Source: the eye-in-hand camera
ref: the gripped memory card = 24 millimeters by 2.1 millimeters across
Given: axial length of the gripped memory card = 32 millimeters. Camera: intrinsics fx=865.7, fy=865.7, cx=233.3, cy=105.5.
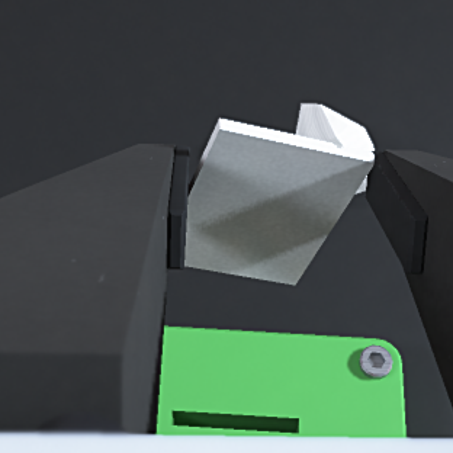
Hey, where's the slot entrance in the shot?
(234, 421)

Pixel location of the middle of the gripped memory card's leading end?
(227, 269)

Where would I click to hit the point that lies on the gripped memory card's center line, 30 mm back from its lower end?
(294, 149)

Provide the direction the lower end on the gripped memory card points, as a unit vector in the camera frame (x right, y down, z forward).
[-0.33, 0.70, 0.64]

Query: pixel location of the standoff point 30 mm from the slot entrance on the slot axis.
(235, 366)

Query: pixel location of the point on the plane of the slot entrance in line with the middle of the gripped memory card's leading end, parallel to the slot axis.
(228, 353)

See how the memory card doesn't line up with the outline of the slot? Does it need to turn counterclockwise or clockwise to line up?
clockwise

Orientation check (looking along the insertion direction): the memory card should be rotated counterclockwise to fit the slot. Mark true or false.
False

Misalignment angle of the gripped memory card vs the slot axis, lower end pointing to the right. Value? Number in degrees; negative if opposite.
-19

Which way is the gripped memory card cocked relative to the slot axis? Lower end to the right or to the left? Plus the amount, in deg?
Left, 19 deg

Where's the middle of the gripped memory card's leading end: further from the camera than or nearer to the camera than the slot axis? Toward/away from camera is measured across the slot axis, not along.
Further

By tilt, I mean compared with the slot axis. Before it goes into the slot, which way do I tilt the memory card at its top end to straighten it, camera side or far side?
Camera side

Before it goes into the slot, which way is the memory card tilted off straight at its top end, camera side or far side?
Far side

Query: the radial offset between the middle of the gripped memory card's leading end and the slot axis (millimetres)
13.7 mm
